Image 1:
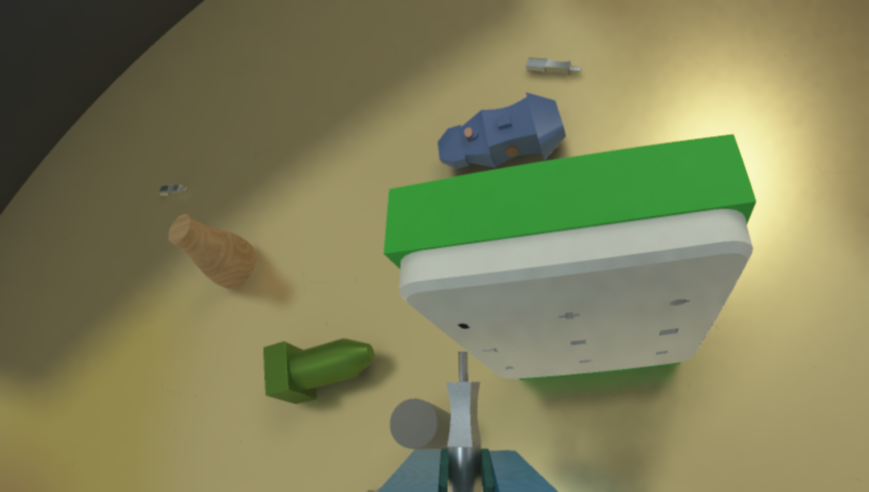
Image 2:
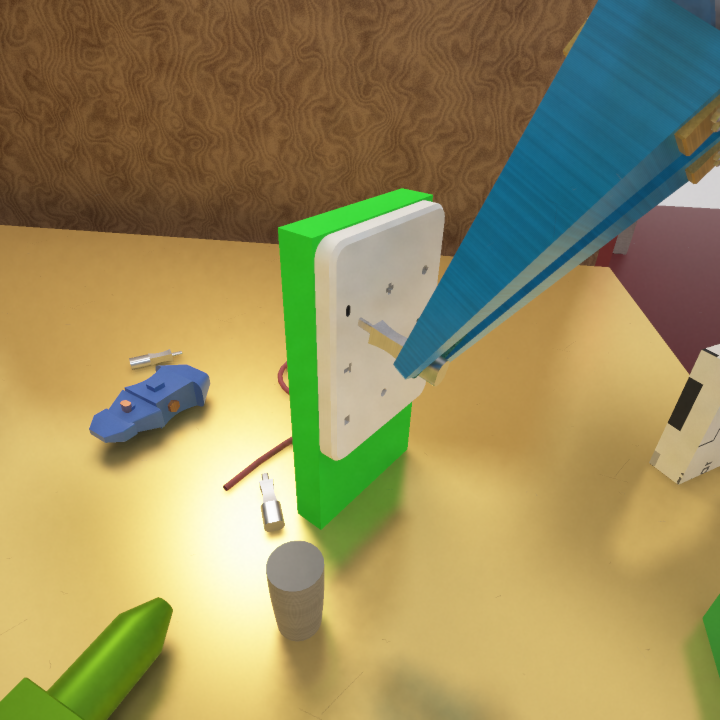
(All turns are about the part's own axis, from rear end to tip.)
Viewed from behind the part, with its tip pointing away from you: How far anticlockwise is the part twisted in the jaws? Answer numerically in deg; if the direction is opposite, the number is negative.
20

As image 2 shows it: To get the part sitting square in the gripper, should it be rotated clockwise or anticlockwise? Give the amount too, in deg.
Clockwise, 20°

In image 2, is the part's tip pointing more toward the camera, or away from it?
Away
